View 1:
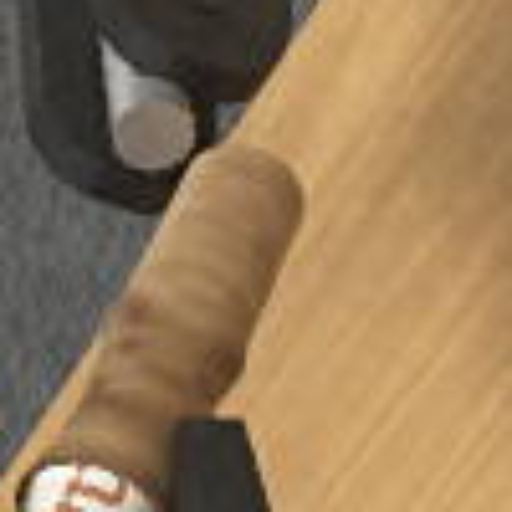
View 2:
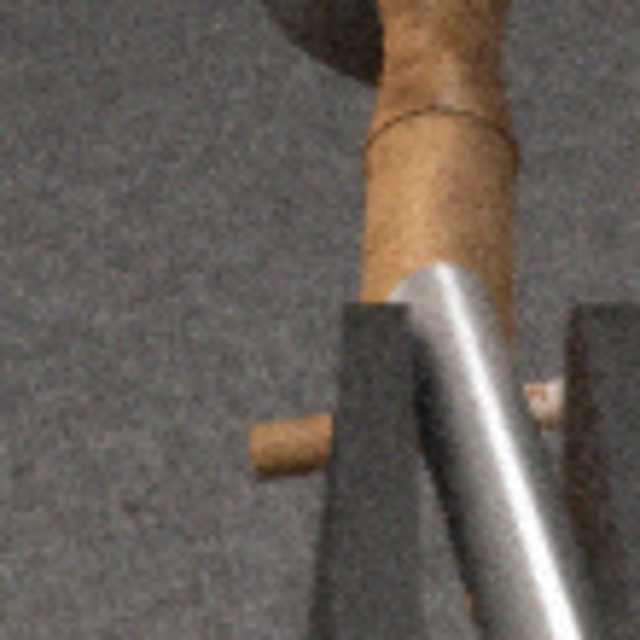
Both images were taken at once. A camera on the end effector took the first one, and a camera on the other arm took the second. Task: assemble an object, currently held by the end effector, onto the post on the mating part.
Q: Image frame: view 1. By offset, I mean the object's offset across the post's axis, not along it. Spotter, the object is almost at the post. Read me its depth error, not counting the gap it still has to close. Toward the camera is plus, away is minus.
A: -6.5 mm

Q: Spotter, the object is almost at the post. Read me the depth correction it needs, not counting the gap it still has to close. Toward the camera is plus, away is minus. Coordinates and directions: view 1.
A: +6.5 mm

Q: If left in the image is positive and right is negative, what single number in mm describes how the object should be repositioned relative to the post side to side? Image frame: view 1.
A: +8.1 mm

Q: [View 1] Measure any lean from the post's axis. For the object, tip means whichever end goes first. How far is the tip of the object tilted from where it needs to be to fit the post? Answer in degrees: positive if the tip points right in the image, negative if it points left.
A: +21.8°

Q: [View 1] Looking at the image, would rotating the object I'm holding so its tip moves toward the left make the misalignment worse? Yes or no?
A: No

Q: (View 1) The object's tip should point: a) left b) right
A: a
